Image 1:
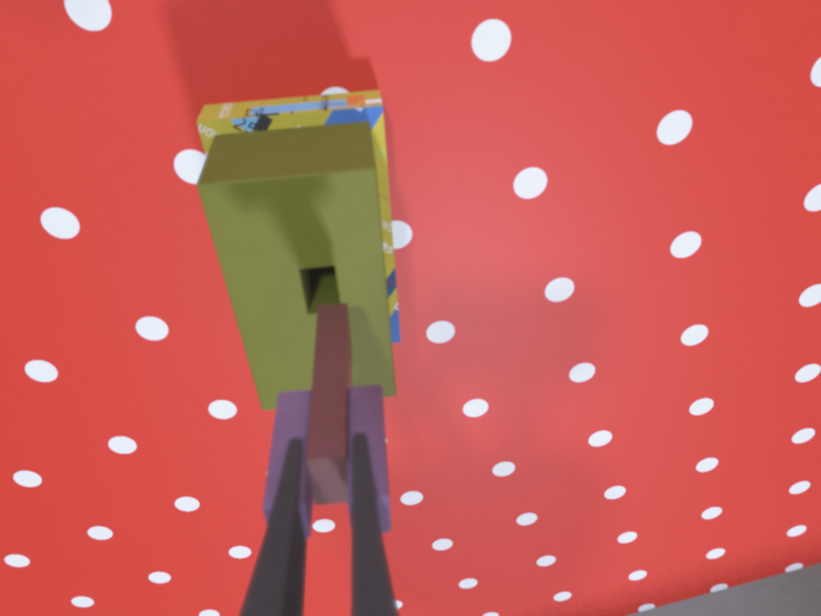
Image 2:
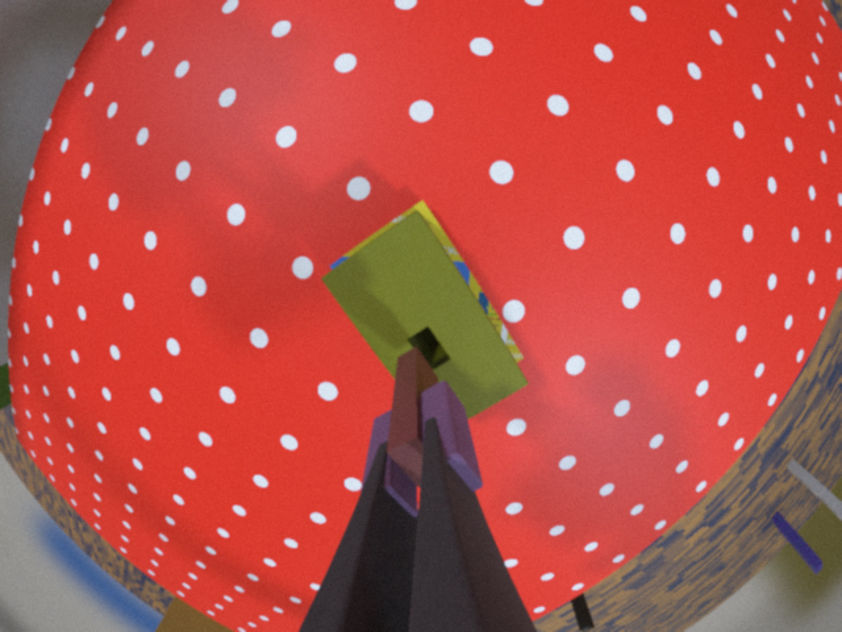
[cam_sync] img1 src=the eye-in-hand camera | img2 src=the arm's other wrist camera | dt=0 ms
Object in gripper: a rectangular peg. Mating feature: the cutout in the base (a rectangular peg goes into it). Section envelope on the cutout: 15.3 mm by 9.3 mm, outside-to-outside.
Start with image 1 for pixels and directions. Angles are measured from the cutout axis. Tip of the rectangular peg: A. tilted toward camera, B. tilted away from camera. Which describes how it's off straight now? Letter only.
B

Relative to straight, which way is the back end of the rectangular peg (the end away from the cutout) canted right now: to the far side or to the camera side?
Camera side

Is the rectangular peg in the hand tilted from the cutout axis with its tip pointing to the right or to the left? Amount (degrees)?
right, 2°

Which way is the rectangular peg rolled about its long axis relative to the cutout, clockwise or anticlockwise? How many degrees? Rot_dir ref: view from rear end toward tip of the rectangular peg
clockwise, 1°

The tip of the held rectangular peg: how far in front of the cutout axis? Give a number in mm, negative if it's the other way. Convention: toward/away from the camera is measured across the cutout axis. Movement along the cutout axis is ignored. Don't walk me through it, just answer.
-0.5

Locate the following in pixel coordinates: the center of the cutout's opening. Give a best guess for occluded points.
[320, 291]

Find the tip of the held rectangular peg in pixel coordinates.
[335, 325]

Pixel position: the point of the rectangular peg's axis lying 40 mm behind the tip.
[331, 442]

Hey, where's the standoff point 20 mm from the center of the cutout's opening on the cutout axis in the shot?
[320, 338]

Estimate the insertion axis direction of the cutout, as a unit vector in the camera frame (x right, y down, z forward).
[-0.10, -0.61, 0.78]

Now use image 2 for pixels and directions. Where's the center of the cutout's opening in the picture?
[429, 349]

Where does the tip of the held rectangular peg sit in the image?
[417, 367]

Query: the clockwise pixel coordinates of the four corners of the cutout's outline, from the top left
[407, 339], [428, 326], [450, 358], [430, 371]

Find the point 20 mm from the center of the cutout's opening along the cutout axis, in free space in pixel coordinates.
[428, 371]

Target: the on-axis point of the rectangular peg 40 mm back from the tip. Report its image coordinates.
[419, 438]

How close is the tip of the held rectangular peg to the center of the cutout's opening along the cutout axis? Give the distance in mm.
14.2 mm

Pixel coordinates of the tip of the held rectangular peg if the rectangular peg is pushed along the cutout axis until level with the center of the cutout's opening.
[419, 352]

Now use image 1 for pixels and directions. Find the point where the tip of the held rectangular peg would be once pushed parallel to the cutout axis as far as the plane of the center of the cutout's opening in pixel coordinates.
[334, 292]

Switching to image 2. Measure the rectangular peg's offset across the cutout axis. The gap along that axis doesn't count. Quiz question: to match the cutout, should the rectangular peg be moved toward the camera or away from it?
Toward it
